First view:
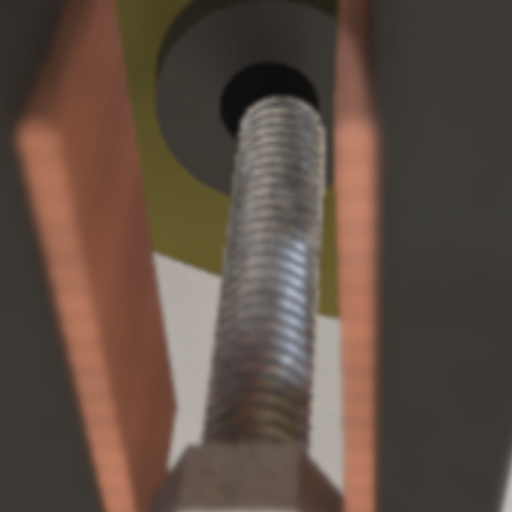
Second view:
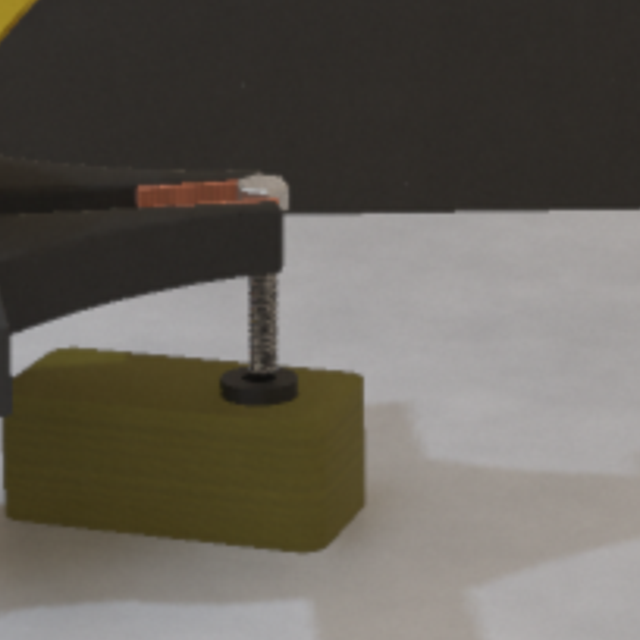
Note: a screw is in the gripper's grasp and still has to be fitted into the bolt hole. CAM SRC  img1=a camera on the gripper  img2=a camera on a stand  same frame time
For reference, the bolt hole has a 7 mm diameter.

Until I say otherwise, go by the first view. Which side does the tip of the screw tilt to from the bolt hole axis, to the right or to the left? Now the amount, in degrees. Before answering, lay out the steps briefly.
Tip at (283,131)
30 mm back along its center line: (256,438)
If it were straight, that would be at (316,437)
The difference has a component of 59.8 px to the left
At about 18.69 px/mm, that's 59.8 / 18.69 = 3.2 mm
Its back end leans asin(3.2 / 30) = 6° that way, so its tip points to the right
Answer: Right, 6°
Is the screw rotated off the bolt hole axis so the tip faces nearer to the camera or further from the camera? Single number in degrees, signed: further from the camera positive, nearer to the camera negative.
0
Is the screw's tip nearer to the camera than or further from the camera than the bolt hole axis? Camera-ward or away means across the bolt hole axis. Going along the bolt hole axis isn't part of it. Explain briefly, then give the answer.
The first view: tip at (283,131), bolt hole at (269,107)
The second view: tip at (263,368), bolt hole at (259,377)
Let g be the gap along the axis, d the offset away from the first view's camera, and s the offset to the right in the first view
s ≈ 0.8 mm
In the first view it looks 1.6 mm out along the axis: 0.52 g + 0.86 d - 0.01 s = 1.6
In the second view it looks 1.7 mm out along the axis: 0.95 g + 0.07 d + 0.3 s = 1.7
Solving: g = 1.5 mm, d = 1.0 mm
Answer: Further
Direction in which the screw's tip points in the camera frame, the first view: [0.00, -0.74, 0.68]
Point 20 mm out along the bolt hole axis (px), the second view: (257,281)
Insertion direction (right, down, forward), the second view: [0.03, 0.97, 0.24]
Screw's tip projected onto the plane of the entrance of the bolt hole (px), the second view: (263,375)
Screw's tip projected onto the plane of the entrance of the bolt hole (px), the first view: (282,119)
